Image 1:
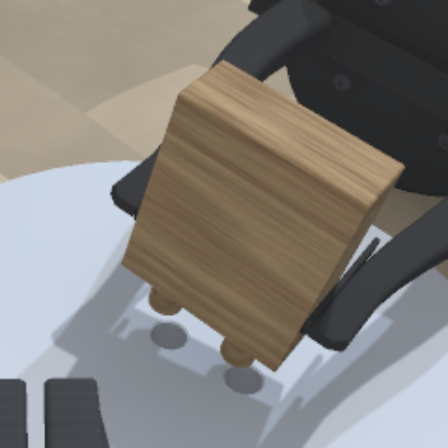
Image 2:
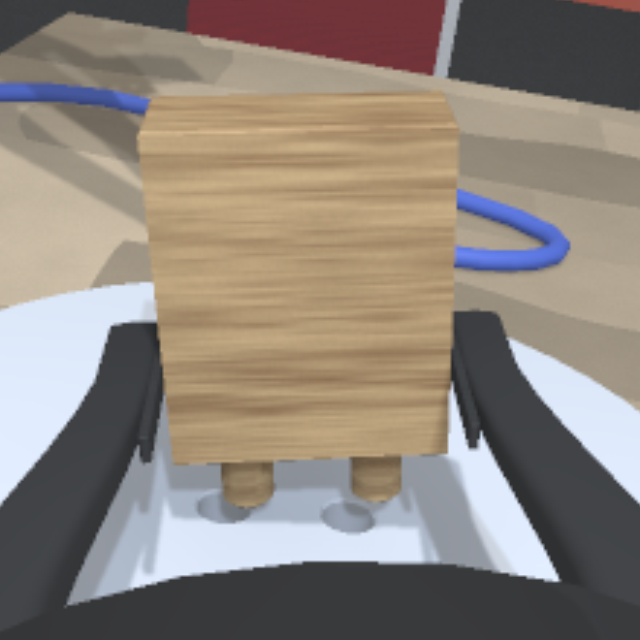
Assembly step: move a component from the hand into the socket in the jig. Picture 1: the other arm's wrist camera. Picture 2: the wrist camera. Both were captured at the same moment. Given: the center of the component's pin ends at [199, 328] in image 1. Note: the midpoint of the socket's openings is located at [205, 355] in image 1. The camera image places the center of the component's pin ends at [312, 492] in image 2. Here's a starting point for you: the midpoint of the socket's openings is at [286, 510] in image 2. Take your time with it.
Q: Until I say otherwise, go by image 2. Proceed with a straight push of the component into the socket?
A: Not yet. Swing the component's top 9 degrees to the right, pivoting on its tip. Shift the component 3.8 mm to the left and 1.3 mm further from the camera. Then push it straight in.

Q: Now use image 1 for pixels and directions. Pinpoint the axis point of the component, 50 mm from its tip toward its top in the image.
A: [269, 175]

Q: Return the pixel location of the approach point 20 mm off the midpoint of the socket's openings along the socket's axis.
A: [220, 294]

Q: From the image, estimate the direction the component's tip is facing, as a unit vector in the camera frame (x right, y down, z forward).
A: [-0.16, 0.70, 0.70]

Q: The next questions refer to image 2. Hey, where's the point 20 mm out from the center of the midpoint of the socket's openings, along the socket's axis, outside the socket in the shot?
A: [300, 407]

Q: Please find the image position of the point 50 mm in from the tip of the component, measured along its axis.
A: [301, 198]

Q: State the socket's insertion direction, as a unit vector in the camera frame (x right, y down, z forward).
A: [-0.15, 0.86, 0.49]

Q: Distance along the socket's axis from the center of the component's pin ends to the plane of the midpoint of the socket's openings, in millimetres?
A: 5.3 mm

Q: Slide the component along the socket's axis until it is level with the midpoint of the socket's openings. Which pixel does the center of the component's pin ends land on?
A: [308, 518]

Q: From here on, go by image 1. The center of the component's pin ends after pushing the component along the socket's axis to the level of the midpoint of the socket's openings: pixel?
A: [196, 344]
